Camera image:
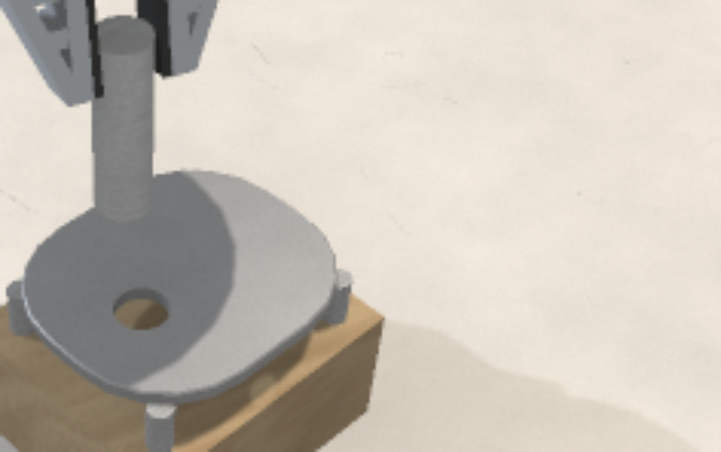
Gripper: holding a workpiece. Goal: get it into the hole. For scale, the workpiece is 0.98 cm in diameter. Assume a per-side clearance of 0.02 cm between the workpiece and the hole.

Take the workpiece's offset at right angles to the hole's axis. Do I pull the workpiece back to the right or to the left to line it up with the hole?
right

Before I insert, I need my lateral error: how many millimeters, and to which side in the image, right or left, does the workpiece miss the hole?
3 mm, left
